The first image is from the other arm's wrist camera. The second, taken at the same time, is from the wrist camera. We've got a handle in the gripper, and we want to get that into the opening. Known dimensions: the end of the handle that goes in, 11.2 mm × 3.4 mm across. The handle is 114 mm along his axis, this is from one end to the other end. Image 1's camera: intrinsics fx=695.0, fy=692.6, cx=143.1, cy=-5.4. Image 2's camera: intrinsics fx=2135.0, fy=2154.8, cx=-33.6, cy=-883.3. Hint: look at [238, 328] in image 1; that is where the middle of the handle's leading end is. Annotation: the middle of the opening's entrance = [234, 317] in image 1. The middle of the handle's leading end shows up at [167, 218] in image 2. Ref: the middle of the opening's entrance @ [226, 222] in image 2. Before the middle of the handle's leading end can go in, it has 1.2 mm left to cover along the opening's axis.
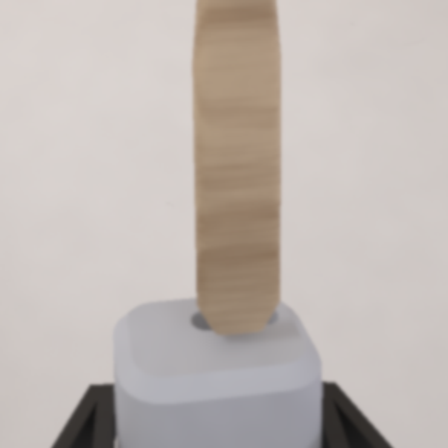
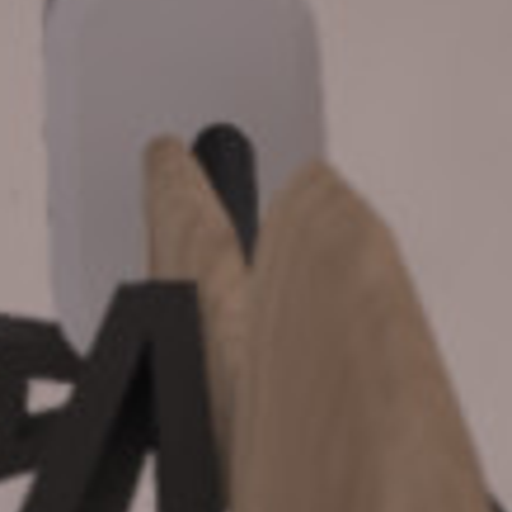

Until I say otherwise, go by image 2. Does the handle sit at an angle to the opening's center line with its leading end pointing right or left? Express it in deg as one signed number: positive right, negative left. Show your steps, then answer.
Leading end at [167, 218]
50 mm back along its center line: [230, 383]
If it were straight, that would be at [230, 383]
The difference has a component of 0.0 px right
At about 21.87 px/mm, that's 0.0 / 21.87 = 0.0 mm
Its rear end leans asin(0.0 / 50) = 0° that way
=> 0

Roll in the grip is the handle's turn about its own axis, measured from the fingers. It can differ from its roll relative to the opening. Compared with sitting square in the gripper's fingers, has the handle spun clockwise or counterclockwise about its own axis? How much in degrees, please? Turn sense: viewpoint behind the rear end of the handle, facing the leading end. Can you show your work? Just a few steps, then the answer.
Across its leading end, its midline runs from [152, 218] to [182, 218]
Square in the fingers, that would run from [152, 218] to [182, 218]
So it's rolled about 0°
=> 0°

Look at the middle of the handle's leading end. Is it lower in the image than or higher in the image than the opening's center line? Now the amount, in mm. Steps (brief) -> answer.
Leading end at [167, 218], opening at [226, 222]
Gap along the axis ≈ 1.2 mm
Pushed straight in, it lands at [166, 216]
Its miss has a component of 6.4 px up in the image
Scale that way ≈ 16.43 px/mm
Offset = 6.4 / 16.43 = 0.4 mm
=> 0.4 mm higher

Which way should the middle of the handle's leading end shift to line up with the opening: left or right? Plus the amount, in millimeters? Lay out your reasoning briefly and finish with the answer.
Leading end at [167, 218], opening at [226, 222]
Gap along the axis ≈ 1.2 mm
Pushed straight in, it lands at [166, 216]
Its miss has a component of 59.6 px left
Scale that way ≈ 14.66 px/mm
Offset = 59.6 / 14.66 = 4.1 mm
=> 4.1 mm right
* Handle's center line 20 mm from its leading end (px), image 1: [237, 186]
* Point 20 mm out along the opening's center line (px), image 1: [233, 181]
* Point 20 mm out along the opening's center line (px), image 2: [254, 274]
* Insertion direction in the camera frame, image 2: [0.03, 0.33, 0.94]
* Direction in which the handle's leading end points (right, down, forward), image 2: [0.03, 0.33, 0.94]
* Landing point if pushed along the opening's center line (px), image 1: [238, 336]

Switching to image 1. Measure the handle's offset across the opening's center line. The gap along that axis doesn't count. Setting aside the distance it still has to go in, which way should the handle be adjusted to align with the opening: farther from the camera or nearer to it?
Farther

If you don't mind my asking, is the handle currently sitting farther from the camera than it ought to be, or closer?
closer
